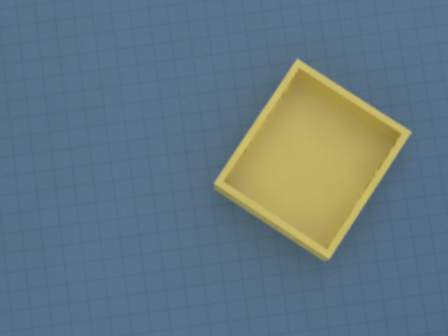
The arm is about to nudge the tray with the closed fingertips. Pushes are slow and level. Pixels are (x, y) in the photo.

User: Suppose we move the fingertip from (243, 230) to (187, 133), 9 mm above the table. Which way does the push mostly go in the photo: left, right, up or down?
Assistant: up

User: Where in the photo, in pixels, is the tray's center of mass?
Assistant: (310, 162)

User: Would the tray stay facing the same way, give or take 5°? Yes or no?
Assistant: No
